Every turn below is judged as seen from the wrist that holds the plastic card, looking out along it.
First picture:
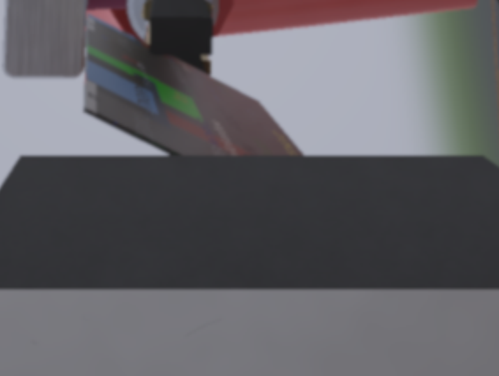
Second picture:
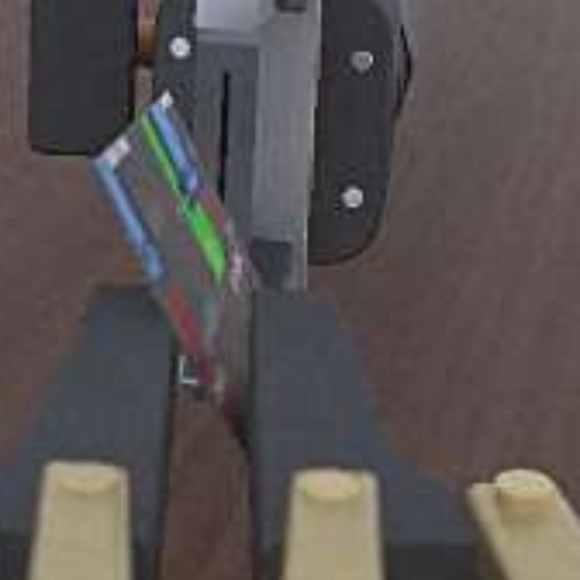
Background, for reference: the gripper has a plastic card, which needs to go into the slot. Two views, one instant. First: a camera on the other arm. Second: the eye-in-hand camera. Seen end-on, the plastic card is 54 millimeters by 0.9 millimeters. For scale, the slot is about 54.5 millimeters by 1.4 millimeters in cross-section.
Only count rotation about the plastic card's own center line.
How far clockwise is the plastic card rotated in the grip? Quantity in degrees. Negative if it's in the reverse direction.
-27
